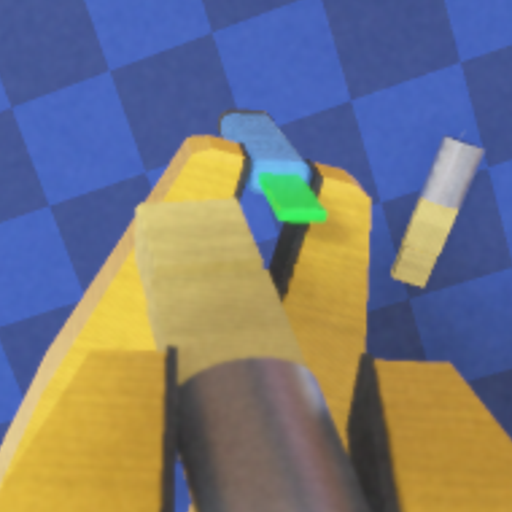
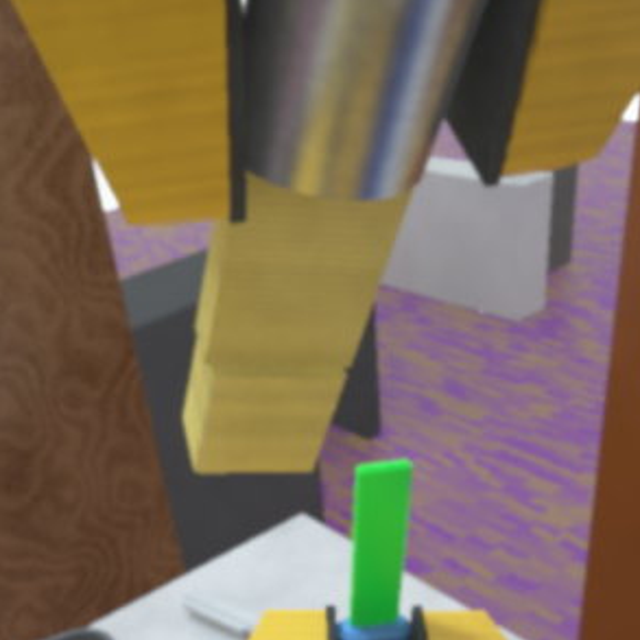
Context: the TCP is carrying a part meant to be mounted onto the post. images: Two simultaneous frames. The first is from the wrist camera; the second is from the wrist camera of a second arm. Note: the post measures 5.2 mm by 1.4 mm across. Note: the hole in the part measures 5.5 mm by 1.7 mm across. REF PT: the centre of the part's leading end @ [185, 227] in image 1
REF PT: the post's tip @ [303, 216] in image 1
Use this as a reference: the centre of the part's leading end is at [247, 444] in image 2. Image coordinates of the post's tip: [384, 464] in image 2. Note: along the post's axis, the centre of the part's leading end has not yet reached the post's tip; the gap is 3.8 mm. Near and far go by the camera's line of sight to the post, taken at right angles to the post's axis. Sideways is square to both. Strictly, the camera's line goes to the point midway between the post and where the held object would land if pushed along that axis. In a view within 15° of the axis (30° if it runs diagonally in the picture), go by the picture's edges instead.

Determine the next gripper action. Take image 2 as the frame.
Swing the part's tail end 14° left and 17° away from the camera, pivoting on its leading end. Shift the part 12.3 mm right and 3.7 mm away from the camera. Then push it straight on.
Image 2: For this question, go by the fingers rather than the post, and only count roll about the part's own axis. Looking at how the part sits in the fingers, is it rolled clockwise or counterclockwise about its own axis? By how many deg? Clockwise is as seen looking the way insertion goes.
Clockwise, 2°
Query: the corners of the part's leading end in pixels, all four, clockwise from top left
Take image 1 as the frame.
[136, 202], [238, 196], [231, 250], [133, 257]
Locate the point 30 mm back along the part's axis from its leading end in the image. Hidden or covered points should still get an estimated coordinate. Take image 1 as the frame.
[253, 429]
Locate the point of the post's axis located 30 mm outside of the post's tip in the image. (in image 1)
[360, 306]
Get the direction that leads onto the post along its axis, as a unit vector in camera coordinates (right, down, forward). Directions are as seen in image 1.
[0.01, -0.38, 0.93]
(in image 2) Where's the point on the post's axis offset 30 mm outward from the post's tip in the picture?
[411, 90]
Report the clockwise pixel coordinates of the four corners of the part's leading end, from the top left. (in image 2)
[182, 416], [297, 417], [313, 473], [193, 475]
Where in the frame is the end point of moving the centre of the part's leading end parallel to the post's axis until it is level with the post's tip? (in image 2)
[248, 483]
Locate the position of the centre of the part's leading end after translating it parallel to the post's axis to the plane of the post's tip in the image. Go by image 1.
[182, 218]
